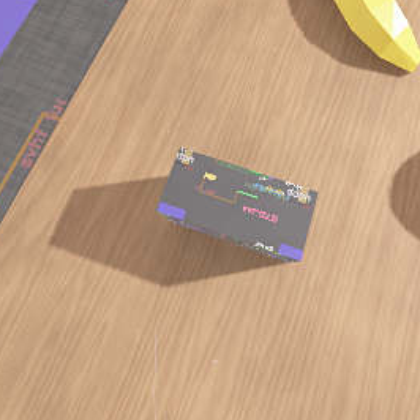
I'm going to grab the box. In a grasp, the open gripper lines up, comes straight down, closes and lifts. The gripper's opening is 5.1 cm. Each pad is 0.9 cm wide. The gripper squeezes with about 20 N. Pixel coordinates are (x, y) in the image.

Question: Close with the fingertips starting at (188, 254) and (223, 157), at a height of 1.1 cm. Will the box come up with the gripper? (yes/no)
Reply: yes
